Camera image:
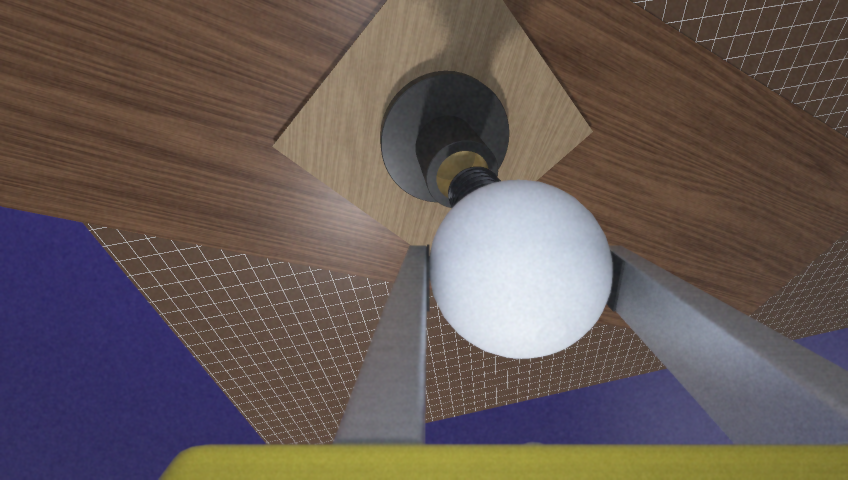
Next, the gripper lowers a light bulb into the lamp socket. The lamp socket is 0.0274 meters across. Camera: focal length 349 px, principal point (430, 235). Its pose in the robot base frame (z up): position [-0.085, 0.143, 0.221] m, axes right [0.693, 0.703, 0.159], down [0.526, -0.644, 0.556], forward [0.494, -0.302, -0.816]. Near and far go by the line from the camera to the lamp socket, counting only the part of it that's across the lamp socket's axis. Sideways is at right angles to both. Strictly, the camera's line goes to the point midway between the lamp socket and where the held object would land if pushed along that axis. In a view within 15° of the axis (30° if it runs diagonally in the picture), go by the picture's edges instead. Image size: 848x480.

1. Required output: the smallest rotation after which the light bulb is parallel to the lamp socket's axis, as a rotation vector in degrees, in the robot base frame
[0, 2, 0]

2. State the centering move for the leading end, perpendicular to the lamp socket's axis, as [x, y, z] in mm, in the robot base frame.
[-1.0, -1.0, 0.0]

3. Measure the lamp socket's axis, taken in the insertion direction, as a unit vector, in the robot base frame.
[0.00, 0.00, -1.00]

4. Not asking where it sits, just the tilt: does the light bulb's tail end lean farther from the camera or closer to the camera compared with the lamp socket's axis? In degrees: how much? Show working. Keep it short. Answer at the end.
If it were straight, the light bulb would be seen about 31° from end-on
It's seen about 29° from end-on
Its tail end leans 31 - 29 = 2° closer to the camera, so its leading end points farther from the camera
So: 2° closer

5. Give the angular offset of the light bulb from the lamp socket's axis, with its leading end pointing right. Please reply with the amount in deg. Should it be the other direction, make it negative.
1

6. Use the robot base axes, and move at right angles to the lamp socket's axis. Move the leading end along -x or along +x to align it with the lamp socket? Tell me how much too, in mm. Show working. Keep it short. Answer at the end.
Move right ≈ -1.2 mm, along [0.25, 0.97, 0.00]
Move farther from the camera ≈ -0.7 mm, along [0.97, -0.25, 0.00]
x: -1.2 × 0.25 + -0.7 × 0.97 = -1.0 mm
So: 1.0 mm -x
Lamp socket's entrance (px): (462, 176)
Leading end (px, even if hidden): (473, 190)
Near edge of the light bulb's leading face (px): (462, 171)
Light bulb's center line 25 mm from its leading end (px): (487, 216)
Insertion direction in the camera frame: [-0.16, -0.56, 0.82]
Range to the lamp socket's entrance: 18.2 cm
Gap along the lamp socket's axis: 15.9 mm
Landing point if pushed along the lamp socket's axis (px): (465, 176)
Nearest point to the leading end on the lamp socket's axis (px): (470, 190)
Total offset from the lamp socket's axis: 1.4 mm
